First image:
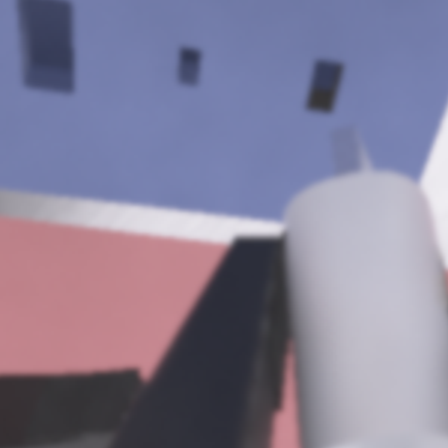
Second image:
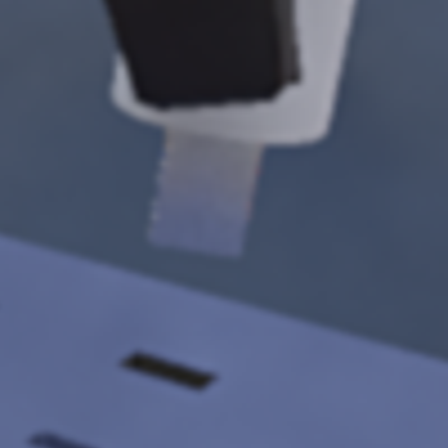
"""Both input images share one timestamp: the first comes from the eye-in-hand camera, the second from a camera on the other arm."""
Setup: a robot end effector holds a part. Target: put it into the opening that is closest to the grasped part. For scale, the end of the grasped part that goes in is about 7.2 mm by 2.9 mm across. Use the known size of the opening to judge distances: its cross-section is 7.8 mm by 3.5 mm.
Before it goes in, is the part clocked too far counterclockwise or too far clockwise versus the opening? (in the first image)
counterclockwise
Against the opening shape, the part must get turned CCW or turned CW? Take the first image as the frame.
CW
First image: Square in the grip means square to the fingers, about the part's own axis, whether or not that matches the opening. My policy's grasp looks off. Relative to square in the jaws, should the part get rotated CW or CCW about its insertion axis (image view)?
CW
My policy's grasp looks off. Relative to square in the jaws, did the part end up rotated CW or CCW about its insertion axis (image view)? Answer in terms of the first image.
CCW
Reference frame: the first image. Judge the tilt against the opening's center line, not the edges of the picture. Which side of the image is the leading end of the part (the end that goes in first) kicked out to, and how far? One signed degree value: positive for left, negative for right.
4°
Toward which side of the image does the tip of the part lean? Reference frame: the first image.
Left
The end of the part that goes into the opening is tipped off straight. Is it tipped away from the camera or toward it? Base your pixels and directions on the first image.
toward
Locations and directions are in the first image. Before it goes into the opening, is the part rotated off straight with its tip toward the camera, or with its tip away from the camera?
It's rotated with its tip toward the camera.
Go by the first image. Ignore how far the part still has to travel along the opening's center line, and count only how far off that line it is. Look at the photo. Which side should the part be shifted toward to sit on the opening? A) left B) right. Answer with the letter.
A
